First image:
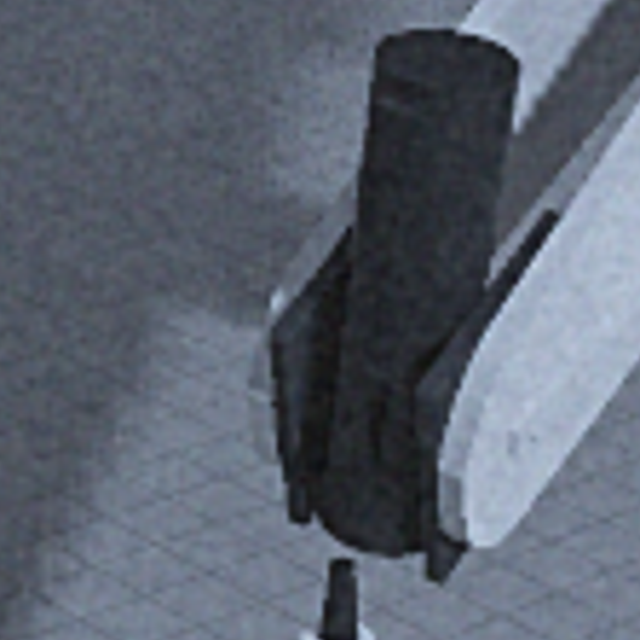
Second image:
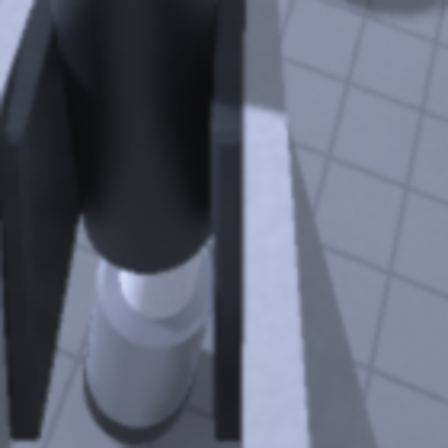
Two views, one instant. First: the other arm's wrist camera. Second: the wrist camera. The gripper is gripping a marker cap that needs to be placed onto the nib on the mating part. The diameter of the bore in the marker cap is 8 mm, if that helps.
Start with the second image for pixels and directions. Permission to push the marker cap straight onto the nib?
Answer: No. Tilt the marker cap's top 8.2° to the right and 5.1° toward the viewer, pivoting on its bottom. Move the marker cap 2 mm to the right and 3 mm away from the viewer. Then push it straight on.

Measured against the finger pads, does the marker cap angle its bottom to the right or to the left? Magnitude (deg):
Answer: 0.0°
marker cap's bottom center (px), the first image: (382, 520)
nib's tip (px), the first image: (342, 562)
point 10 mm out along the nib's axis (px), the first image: (348, 456)
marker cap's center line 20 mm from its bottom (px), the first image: (410, 320)
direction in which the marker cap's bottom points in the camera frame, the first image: [-0.08, 0.84, 0.54]
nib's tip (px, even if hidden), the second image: (176, 187)
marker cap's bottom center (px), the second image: (151, 202)
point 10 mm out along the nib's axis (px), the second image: (187, 132)
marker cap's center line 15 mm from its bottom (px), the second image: (142, 93)
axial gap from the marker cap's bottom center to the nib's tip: 4 mm
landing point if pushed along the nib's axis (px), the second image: (148, 221)
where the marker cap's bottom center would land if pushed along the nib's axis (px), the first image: (380, 557)

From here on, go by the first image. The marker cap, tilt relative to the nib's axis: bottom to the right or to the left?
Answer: left
